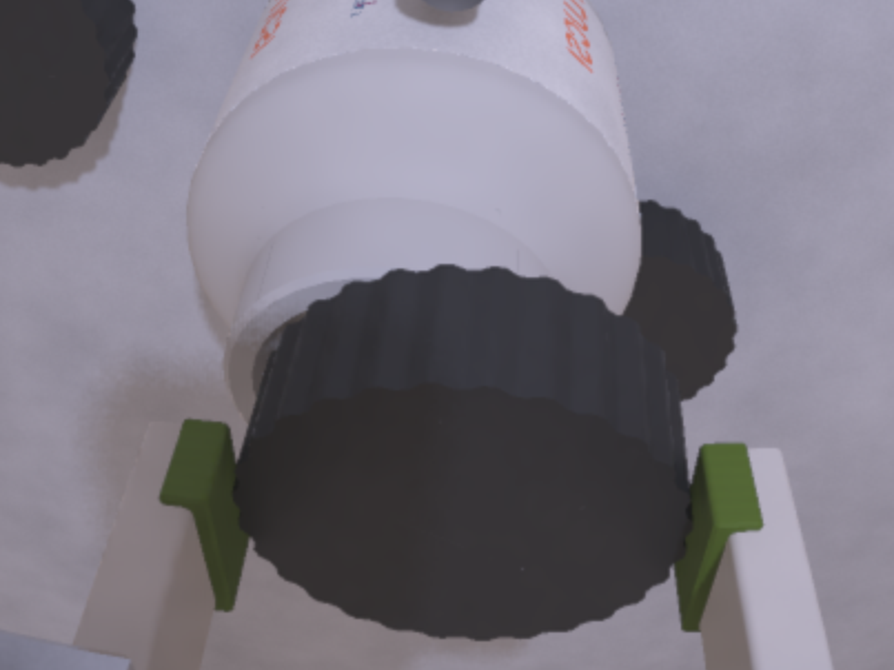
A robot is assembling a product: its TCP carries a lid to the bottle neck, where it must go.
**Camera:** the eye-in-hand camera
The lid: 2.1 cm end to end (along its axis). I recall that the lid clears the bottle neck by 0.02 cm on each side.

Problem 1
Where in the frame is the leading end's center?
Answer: (470, 418)

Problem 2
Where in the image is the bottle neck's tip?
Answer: (393, 398)

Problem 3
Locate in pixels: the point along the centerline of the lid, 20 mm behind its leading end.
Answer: (460, 529)

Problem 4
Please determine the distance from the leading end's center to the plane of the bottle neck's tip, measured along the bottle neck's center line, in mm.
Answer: 9.6 mm

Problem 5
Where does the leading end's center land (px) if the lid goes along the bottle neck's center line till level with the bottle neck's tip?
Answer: (472, 371)

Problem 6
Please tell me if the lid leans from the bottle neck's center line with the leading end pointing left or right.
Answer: right

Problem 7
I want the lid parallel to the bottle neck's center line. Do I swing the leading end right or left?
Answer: left

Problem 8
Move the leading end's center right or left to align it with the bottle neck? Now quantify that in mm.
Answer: left, 11.9 mm

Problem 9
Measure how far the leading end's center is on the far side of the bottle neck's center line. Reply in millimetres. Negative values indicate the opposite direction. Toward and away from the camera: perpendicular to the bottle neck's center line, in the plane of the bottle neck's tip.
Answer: -8.2

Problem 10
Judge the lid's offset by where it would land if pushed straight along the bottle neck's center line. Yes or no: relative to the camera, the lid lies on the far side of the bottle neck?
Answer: No
